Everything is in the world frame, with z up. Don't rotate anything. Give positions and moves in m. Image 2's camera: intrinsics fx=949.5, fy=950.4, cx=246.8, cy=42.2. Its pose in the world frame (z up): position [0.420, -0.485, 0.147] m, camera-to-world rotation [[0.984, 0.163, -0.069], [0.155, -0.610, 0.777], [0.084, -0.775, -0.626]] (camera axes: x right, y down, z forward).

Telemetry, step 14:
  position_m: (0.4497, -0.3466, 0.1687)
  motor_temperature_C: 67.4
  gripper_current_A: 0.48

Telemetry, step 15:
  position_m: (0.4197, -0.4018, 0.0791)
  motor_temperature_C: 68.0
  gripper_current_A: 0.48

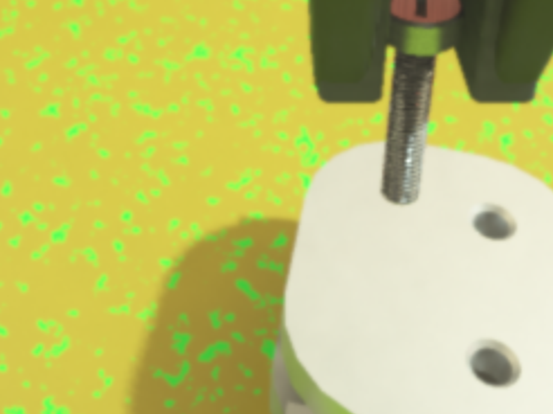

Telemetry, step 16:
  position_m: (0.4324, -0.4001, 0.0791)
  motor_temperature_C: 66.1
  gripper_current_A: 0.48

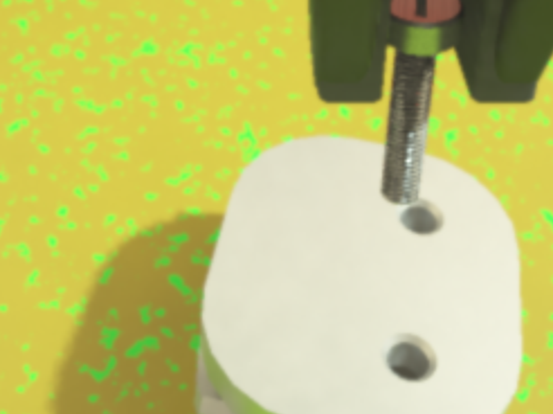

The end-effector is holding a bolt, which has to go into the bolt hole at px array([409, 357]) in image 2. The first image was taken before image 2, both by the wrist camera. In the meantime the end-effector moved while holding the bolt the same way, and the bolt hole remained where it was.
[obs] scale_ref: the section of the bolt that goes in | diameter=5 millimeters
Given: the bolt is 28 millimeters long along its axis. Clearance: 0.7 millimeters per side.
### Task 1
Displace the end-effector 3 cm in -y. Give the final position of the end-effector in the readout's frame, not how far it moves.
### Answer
(0.4324, -0.4301, 0.0791)
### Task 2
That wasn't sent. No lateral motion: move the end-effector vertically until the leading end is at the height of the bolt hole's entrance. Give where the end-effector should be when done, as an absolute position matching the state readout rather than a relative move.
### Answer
(0.4324, -0.4001, 0.0436)
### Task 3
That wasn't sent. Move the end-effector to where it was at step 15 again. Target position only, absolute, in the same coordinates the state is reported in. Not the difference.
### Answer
(0.4197, -0.4018, 0.0791)
